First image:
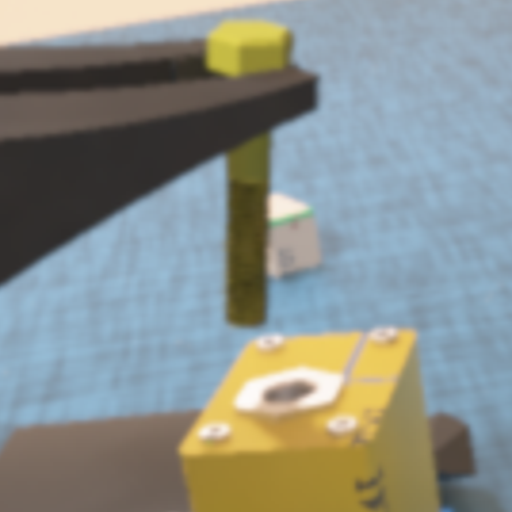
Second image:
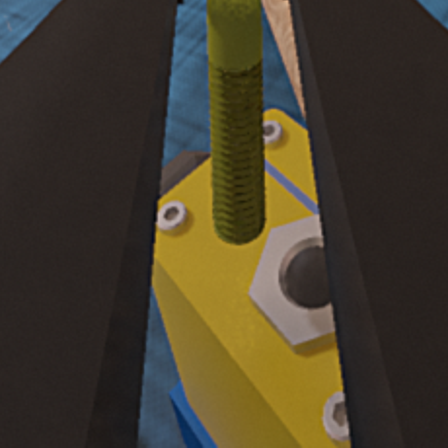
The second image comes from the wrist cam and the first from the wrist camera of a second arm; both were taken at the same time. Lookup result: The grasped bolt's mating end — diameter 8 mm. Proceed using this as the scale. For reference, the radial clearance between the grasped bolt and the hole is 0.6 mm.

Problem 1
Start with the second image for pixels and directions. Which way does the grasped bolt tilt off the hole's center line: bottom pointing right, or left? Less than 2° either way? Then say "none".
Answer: Left
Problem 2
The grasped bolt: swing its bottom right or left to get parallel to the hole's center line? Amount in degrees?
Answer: 11.4° right
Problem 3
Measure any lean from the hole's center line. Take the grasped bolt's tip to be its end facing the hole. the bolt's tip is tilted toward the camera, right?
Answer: yes
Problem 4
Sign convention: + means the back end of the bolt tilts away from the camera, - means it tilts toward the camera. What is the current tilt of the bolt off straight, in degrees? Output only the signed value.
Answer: +3.1
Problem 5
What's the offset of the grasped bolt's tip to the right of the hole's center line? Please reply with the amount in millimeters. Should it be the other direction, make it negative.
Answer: -8.8
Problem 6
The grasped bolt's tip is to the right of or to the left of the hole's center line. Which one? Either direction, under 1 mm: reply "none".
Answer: Left
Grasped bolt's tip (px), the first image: (245, 320)
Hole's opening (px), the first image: (289, 390)
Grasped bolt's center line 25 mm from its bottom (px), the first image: (248, 184)
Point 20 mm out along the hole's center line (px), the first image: (270, 282)
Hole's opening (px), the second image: (313, 271)
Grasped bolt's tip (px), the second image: (239, 223)
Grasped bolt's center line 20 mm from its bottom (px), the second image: (236, 98)
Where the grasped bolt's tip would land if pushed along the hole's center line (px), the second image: (255, 284)
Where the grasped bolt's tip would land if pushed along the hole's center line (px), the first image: (256, 381)
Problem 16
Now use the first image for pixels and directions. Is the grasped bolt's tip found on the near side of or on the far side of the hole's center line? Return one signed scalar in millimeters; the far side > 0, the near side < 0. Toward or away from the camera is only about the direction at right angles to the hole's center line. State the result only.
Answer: 7.2
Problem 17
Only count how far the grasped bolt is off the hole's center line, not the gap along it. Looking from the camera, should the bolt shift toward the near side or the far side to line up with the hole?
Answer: Near side
